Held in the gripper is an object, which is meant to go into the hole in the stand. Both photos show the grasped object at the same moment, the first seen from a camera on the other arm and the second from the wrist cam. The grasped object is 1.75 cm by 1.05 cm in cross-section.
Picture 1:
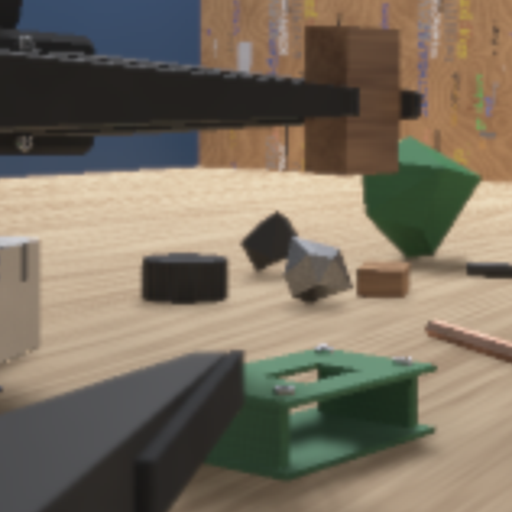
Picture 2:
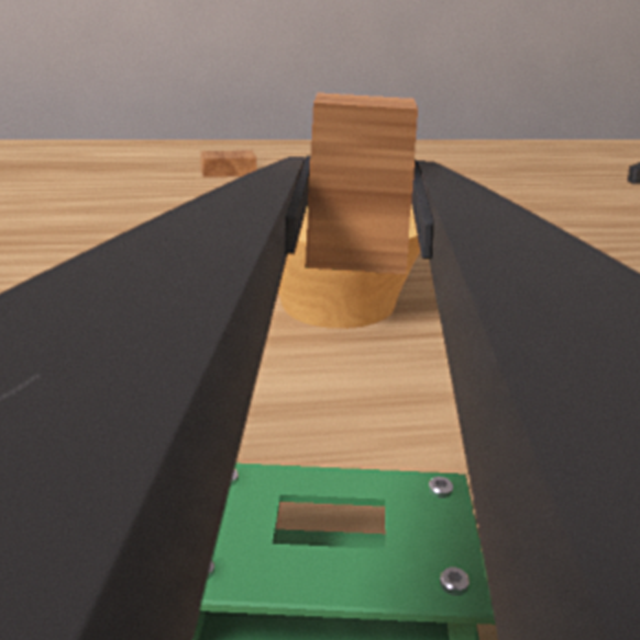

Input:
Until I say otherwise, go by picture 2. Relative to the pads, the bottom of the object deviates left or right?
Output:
Left

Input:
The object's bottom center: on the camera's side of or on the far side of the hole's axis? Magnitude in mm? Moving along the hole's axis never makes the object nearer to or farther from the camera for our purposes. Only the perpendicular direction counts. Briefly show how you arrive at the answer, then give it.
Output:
Picture 2: bottom at [355, 260], hole at [331, 520]
Picture 1: bottom at [352, 173], hole at [312, 372]
Let g be the gap along the axis, d the offset away from picture 2's camera, and s the offset to the right in picture 2
s ≈ 2.5 mm
In picture 2 it looks 40.5 mm out along the axis: 0.78 g + 0.62 d - 0.01 s = 40.5
In picture 1 it looks 40.2 mm out along the axis: 0.98 g - 0.12 d - 0.15 s = 40.2
Solving: g = 42.8 mm, d = 11.5 mm
Final answer: 11.5 mm to the far side

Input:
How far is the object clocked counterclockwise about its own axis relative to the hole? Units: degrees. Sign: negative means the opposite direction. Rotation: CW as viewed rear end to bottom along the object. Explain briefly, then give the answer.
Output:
Across its bottom, its midline runs from [307, 257] to [404, 263]
Matched to the hole, that would run from [307, 257] to [404, 263]
So it's rolled about 0°
Final answer: 0

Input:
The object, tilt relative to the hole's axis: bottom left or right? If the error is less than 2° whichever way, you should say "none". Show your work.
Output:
Bottom at [355, 260]
20 mm back along its center line: [362, 151]
If it were straight, that would be at [360, 150]
The difference has a component of 2.4 px right
At about 5.71 px/mm, that's 2.4 / 5.71 = 0.4 mm
Its rear end leans asin(0.4 / 20) = 1° that way, so its bottom points left
Final answer: none
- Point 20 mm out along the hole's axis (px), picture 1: [313, 278]
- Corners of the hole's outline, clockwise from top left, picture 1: [260, 375], [317, 363], [362, 369], [305, 383]
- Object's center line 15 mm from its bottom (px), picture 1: [353, 98]
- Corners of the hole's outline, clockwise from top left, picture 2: [280, 494], [385, 499], [386, 549], [271, 543]
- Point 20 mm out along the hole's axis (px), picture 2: [335, 413]
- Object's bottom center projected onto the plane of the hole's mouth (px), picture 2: [346, 477]
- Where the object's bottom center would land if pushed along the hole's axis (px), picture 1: [348, 381]

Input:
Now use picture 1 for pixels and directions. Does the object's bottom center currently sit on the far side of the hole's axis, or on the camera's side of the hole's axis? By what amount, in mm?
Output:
8.9 mm to the camera's side

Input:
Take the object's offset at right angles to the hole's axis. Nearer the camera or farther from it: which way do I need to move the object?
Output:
Farther from it.
